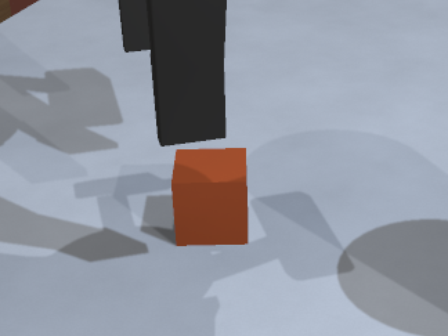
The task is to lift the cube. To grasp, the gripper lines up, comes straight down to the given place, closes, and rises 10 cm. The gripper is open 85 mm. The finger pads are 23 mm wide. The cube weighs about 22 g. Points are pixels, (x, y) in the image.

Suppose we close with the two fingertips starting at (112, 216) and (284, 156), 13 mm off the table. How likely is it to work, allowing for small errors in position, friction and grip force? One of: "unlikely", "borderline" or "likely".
borderline
